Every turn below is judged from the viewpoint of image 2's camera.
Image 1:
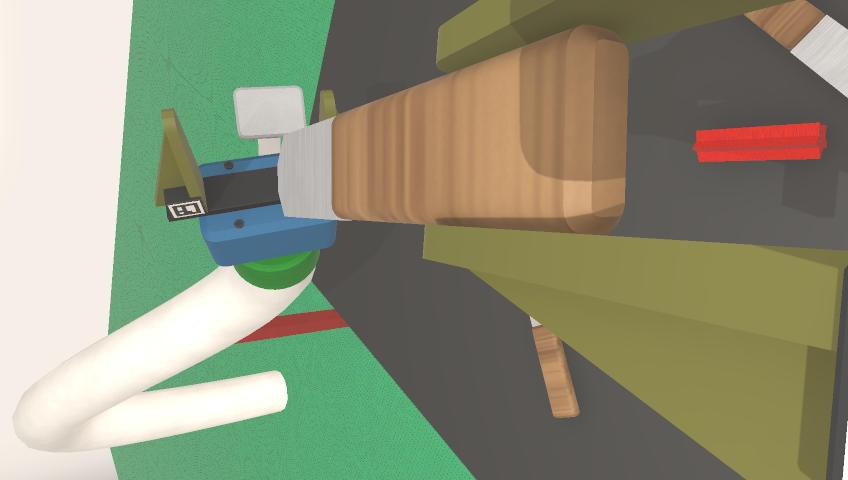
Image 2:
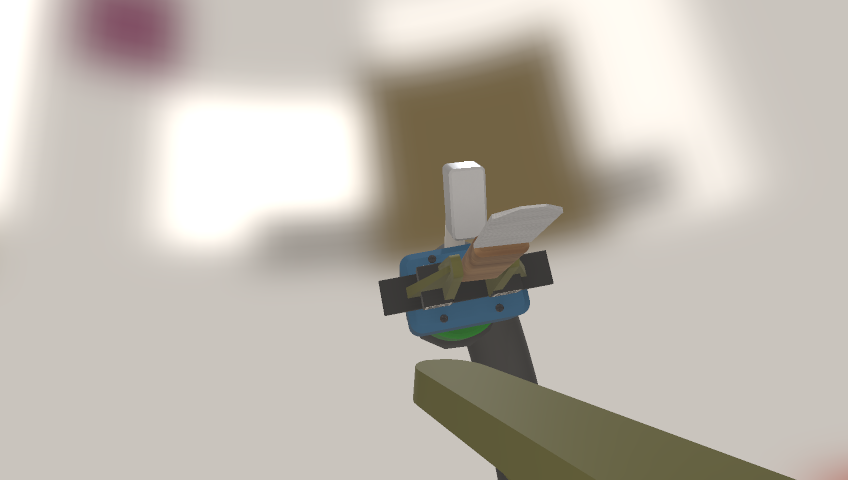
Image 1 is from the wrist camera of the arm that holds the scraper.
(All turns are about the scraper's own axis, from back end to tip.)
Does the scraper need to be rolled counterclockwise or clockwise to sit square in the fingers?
Counterclockwise

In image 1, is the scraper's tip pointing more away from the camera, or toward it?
Away

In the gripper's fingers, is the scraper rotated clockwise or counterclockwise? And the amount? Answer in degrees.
Clockwise, 4°
